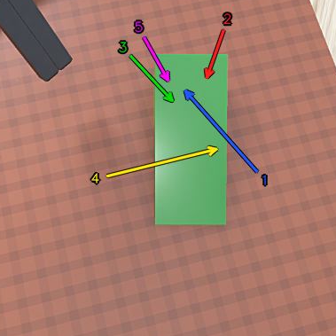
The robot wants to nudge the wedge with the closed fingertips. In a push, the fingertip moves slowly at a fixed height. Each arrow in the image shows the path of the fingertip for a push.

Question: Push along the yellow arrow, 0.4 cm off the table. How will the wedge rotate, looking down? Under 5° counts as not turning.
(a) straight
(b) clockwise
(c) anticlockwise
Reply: c
